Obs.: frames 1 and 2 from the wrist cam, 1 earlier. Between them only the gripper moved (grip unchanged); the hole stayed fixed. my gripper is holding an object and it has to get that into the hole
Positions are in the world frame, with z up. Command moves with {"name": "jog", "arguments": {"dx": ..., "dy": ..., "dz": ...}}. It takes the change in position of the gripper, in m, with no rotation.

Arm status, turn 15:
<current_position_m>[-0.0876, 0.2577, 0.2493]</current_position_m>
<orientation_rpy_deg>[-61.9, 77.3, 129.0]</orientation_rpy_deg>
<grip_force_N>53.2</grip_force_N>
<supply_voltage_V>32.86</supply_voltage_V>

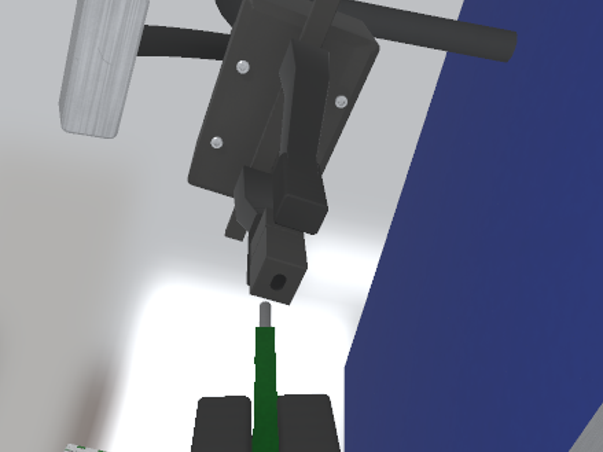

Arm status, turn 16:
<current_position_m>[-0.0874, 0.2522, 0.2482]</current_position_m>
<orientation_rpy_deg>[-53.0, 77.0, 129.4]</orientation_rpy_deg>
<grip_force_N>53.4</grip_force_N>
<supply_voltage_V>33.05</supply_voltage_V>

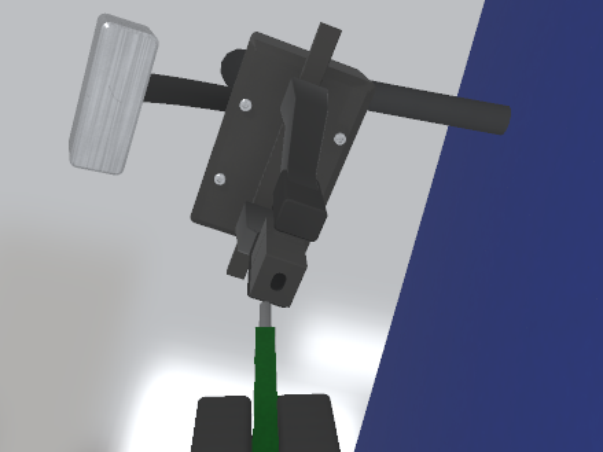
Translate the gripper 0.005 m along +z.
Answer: {"name": "jog", "arguments": {"dx": 0.0000, "dy": 0.0000, "dz": 0.0050}}

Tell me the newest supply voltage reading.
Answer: 33.05 V
